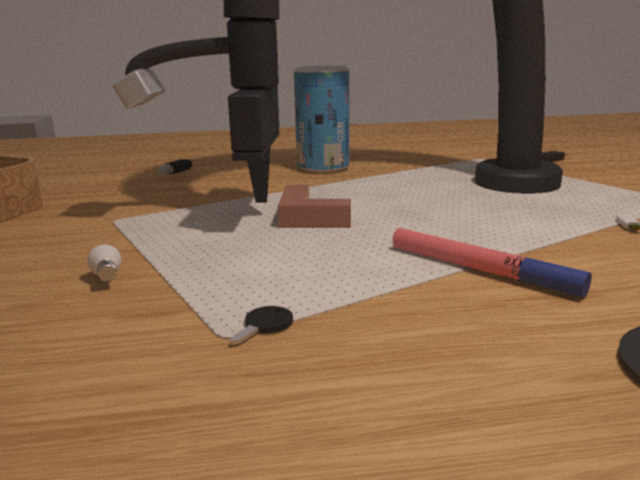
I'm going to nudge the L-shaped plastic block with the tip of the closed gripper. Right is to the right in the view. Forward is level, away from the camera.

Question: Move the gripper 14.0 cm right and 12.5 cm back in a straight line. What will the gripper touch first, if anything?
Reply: The L-shaped plastic block
